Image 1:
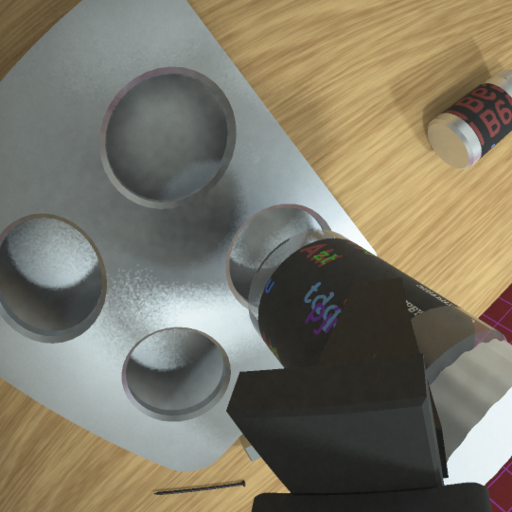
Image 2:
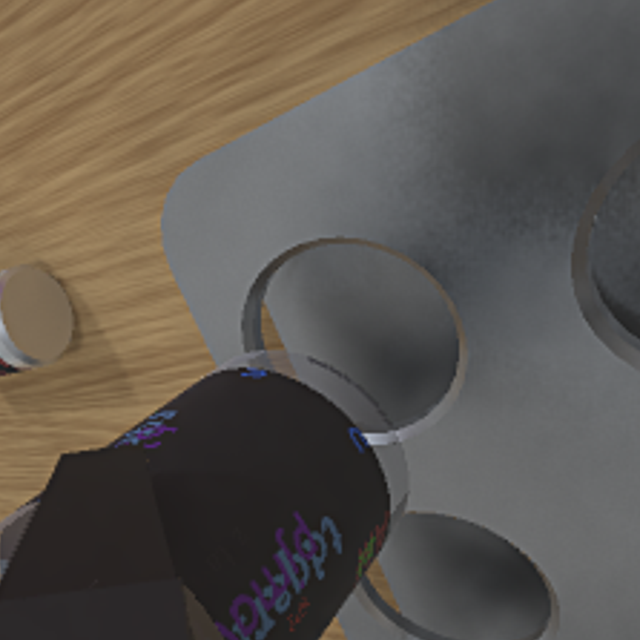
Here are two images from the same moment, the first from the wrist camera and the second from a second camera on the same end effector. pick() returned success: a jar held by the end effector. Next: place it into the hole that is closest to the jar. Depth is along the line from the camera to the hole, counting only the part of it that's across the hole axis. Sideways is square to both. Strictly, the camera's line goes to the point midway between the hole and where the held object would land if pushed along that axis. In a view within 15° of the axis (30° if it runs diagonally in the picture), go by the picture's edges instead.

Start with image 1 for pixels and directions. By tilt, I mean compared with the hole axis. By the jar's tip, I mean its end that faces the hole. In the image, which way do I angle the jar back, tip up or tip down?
Tip down

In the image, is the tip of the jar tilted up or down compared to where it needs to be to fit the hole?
up

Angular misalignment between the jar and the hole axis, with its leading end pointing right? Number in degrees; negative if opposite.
-4.1

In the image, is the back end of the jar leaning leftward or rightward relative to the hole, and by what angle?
Rightward, 4.1°

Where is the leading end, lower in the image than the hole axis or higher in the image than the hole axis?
higher
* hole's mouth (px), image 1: [283, 262]
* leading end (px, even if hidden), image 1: [306, 289]
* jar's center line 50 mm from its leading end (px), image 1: [403, 374]
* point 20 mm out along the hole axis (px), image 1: [302, 280]
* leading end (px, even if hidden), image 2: [294, 455]
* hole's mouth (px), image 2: [344, 349]
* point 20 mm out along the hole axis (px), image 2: [307, 394]
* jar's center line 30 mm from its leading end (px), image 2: [207, 542]
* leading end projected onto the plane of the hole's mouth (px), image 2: [358, 370]
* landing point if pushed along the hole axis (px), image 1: [272, 256]

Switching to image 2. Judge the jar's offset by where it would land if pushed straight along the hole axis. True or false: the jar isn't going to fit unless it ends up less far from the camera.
True

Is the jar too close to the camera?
No.
